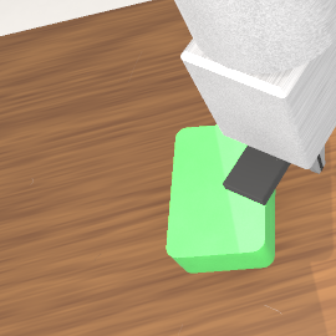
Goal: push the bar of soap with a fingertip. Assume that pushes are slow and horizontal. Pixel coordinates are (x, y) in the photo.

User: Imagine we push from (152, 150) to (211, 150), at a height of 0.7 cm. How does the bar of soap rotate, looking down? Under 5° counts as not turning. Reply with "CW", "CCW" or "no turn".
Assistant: CW

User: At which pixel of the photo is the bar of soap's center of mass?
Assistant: (224, 196)

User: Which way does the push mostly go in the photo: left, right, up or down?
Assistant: right
